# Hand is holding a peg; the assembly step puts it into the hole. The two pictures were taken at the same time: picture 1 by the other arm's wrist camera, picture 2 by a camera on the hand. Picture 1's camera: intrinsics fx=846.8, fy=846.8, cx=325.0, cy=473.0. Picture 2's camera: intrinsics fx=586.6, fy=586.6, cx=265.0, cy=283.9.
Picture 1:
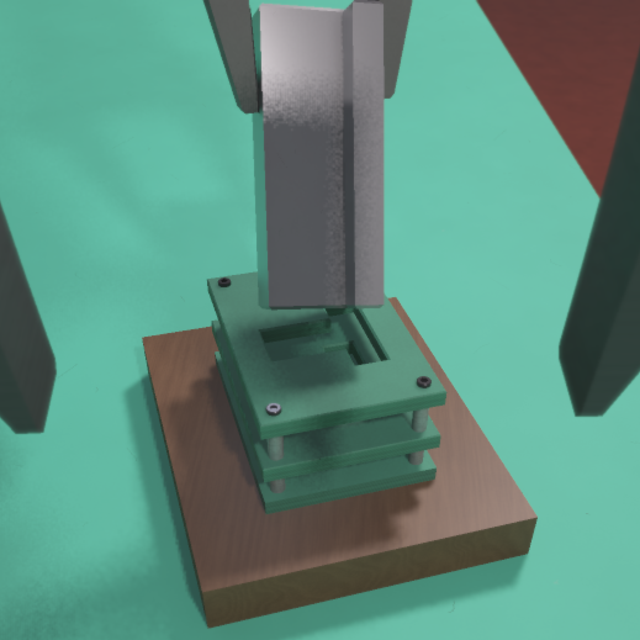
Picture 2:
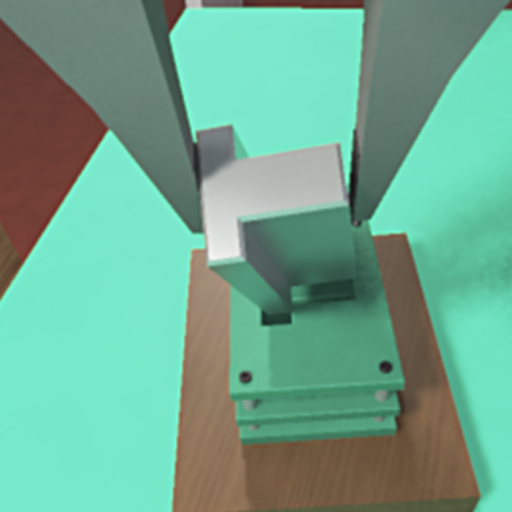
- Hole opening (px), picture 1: (318, 336)
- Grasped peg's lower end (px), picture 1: (315, 308)
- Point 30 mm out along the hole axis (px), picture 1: (318, 255)
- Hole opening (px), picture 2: (307, 285)
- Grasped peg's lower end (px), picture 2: (309, 264)
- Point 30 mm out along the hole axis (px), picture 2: (304, 228)
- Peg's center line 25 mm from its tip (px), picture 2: (301, 248)
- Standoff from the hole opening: 11 mm
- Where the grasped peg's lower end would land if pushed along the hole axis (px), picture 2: (309, 284)
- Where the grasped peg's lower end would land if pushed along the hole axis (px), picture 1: (315, 337)
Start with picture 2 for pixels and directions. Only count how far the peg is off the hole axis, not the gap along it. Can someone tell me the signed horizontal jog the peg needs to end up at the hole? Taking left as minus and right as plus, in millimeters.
-1 mm
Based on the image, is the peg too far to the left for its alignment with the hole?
No
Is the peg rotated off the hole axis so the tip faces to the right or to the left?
Right
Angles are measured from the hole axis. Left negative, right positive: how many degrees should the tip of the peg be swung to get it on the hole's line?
-6°
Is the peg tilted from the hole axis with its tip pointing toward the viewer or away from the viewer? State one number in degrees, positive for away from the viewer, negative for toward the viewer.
31
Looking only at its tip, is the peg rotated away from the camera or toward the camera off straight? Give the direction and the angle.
Away from the camera, 31°
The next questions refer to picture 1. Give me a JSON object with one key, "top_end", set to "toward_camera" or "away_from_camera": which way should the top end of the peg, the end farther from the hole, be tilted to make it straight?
{"top_end": "toward_camera"}
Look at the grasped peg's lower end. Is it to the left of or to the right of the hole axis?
Left
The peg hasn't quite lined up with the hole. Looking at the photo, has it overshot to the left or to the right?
It has overshot to the left.
